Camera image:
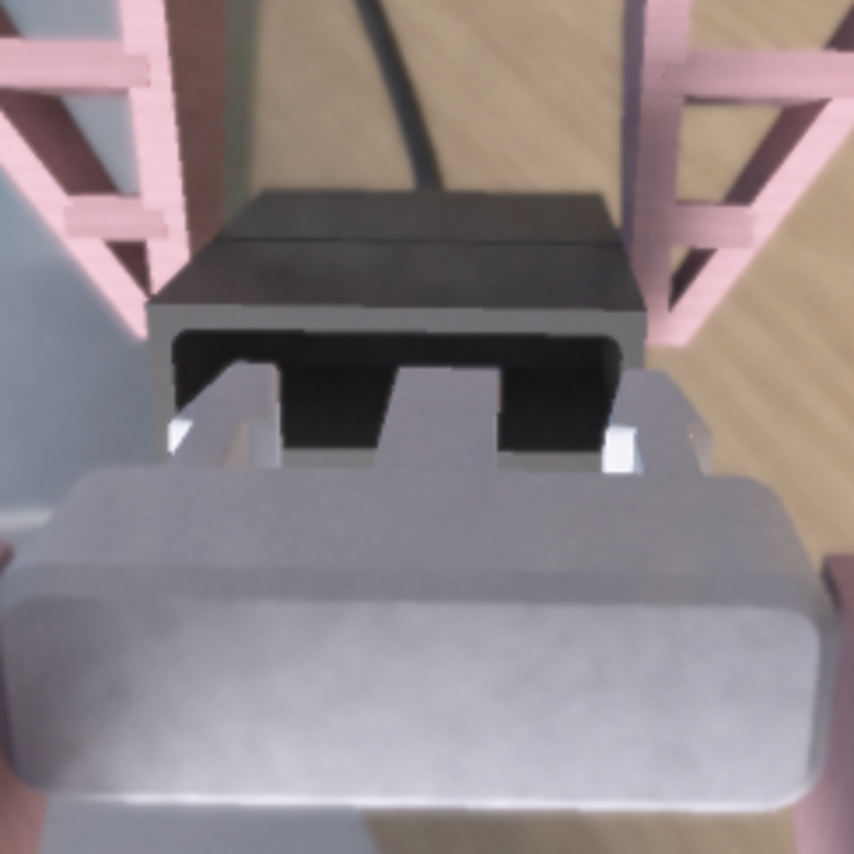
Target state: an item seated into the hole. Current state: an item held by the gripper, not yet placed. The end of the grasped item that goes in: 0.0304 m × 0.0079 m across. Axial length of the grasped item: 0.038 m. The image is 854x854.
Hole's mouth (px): (397, 391)
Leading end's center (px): (449, 427)
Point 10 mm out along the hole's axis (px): (386, 434)
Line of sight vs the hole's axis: 16°
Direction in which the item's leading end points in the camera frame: [0.01, -0.42, 0.91]
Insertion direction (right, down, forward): [0.00, -0.41, 0.91]
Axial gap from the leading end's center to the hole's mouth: 11 mm
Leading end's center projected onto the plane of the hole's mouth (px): (455, 382)

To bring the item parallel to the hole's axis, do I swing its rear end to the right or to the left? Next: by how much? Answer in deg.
0°

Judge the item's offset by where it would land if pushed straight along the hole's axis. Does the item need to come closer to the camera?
No.

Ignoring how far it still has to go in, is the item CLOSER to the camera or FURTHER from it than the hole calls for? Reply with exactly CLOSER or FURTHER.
CLOSER

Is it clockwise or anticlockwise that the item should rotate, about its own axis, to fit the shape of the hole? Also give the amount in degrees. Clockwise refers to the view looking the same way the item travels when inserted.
0°

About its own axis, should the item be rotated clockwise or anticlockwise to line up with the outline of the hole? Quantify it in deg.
0°
